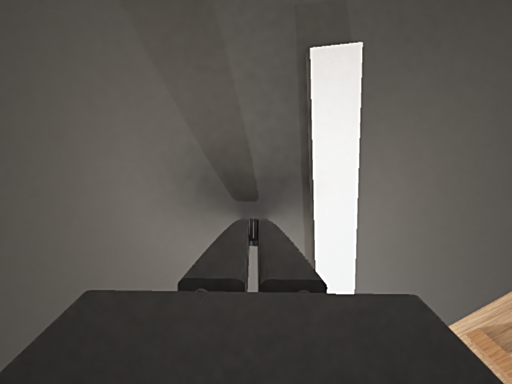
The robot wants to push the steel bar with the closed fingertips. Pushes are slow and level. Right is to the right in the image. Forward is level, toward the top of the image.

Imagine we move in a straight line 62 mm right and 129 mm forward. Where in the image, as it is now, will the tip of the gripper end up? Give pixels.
[356, 22]

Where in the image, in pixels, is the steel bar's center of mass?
[332, 215]

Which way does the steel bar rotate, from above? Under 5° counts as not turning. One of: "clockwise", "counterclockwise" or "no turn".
clockwise

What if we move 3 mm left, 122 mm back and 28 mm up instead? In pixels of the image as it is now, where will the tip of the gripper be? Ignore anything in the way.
[250, 377]

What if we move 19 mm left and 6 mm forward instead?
[228, 213]
